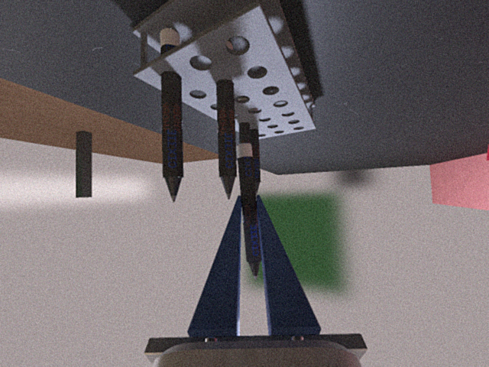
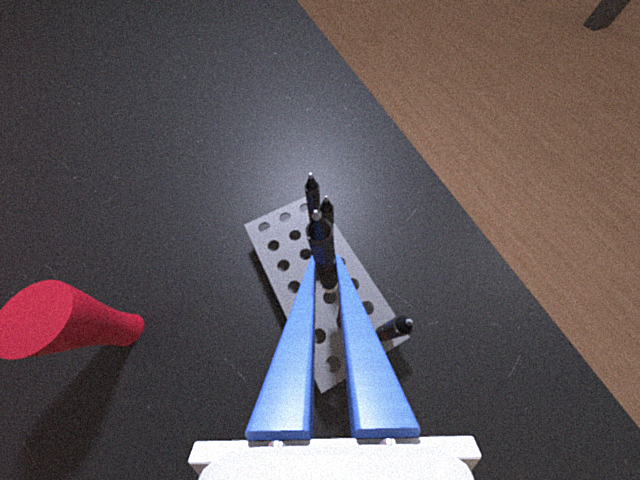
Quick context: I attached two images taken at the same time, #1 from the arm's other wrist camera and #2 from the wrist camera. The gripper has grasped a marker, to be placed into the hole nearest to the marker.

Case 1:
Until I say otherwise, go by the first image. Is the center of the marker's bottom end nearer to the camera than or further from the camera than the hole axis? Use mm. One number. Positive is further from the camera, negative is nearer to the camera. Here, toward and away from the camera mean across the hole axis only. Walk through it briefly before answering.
The first image: leading end at (243, 144), hole at (242, 99)
The second image: leading end at (329, 285), hole at (329, 297)
Let g be the gap along the axis, d the offset away from the first image's camera, and s the offset to the right in the first image
s ≈ 0.0 mm
In the first image it looks 40.3 mm out along the axis: 0.89 g + 0.46 d = 40.3
In the second image it looks 10.8 mm out along the axis: 0.22 g + 0.98 d - 0.03 s = 10.8
Solving: g = 44.8 mm, d = 1.0 mm
Final answer: 1.0
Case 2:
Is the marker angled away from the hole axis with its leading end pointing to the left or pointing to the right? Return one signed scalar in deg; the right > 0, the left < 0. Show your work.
Leading end at (243, 144)
50 mm back along its center line: (248, 195)
If it were straight, that would be at (245, 195)
The difference has a component of 2.7 px to the right
At about 1.03 px/mm, that's 2.7 / 1.03 = 2.6 mm
Its rear end leans asin(2.6 / 50) = 3° that way, so its leading end points to the left
Final answer: -3
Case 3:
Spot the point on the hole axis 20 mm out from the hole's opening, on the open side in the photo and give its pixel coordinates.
(242, 119)
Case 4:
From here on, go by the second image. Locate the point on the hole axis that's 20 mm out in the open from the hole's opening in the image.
(329, 292)
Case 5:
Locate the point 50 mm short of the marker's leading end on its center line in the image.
(326, 268)
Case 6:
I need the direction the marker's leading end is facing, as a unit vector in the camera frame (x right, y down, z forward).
[0.09, 0.44, 0.90]
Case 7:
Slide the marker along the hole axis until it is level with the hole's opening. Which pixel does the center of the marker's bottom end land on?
(329, 296)
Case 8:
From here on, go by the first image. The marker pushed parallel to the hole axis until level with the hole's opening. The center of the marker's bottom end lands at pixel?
(242, 100)
